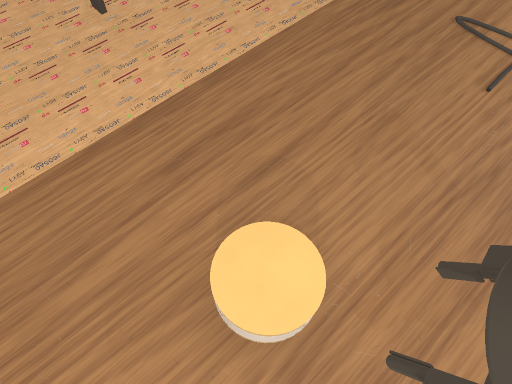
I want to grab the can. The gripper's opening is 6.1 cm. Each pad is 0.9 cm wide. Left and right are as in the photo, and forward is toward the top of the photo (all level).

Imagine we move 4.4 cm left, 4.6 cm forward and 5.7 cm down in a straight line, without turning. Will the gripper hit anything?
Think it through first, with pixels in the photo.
Path of the gripper's tip: (417, 311) to (321, 268)
Height above the table: 7.2 cm to 1.5 cm
After 6.1 cm, a finger hits the can at (317, 309).
Answer: Yes.
